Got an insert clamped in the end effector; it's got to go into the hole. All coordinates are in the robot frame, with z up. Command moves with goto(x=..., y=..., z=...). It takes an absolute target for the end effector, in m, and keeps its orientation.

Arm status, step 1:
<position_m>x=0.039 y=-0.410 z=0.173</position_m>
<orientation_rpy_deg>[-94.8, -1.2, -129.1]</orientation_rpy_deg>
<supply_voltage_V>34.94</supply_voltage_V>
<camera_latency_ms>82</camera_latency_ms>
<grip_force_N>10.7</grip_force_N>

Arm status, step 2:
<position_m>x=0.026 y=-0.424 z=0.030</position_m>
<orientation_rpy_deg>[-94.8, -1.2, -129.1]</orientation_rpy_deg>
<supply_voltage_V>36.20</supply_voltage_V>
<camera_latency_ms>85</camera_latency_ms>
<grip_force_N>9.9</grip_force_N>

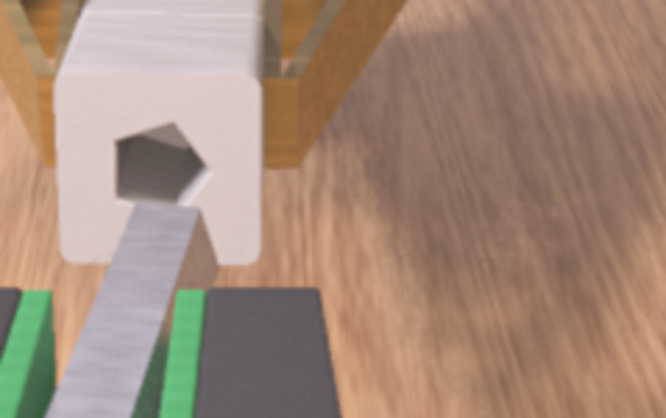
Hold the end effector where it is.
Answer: goto(x=0.026, y=-0.424, z=0.030)
